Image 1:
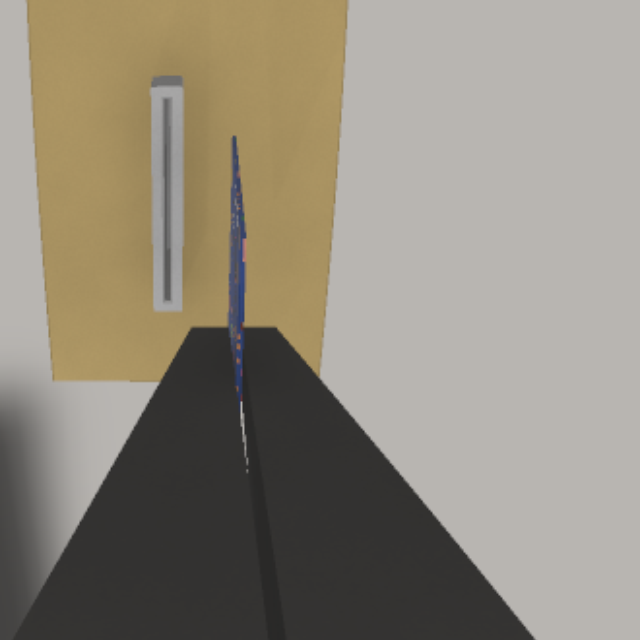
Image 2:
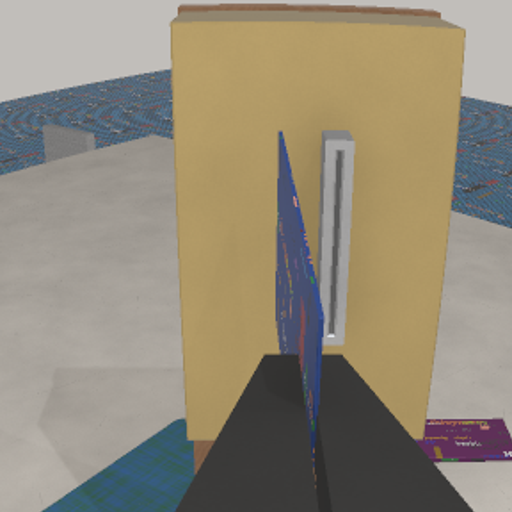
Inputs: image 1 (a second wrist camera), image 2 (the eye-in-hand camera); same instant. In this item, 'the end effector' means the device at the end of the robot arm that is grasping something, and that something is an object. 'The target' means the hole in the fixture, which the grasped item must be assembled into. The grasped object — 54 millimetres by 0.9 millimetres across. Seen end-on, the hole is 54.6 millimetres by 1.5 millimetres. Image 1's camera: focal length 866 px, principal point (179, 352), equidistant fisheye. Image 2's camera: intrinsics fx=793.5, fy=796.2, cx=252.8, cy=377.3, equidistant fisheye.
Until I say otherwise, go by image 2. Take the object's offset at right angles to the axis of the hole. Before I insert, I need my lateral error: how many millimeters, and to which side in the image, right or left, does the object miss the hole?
14 mm, left

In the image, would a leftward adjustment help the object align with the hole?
No

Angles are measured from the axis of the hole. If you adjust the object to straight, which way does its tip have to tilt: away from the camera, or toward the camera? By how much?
Away from the camera, 7 degrees

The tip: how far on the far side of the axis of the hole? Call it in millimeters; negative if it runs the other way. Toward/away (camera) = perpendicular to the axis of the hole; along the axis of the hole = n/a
-11

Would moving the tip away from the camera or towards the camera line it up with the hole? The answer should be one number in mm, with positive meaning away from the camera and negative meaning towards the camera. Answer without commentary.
11

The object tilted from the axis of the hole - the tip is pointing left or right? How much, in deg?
1 degree left

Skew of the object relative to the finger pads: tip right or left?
left

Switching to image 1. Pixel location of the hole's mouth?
(167, 204)

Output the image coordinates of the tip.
(231, 242)

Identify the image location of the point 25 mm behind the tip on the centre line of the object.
(233, 275)

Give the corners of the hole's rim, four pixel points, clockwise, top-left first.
(163, 102), (170, 102), (170, 298), (165, 298)

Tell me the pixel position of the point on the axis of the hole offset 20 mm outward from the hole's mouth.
(166, 235)

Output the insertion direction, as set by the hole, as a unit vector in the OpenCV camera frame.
[0.00, -0.51, 0.86]

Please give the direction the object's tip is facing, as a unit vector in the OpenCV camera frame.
[0.04, -0.41, 0.91]

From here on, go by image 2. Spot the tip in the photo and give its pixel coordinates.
(278, 227)

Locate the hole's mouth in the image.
(335, 247)

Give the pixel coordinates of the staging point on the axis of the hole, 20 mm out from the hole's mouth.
(343, 276)

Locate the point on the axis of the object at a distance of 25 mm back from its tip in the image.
(286, 274)

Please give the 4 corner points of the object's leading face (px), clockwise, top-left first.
(278, 135), (282, 135), (278, 309), (275, 309)

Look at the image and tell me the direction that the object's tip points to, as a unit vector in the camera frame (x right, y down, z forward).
[-0.04, -0.60, 0.80]

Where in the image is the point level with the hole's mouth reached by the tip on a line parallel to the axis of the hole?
(277, 220)

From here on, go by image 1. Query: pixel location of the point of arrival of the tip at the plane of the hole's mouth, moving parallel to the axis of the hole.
(230, 233)

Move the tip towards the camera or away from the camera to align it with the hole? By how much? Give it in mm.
9 mm towards
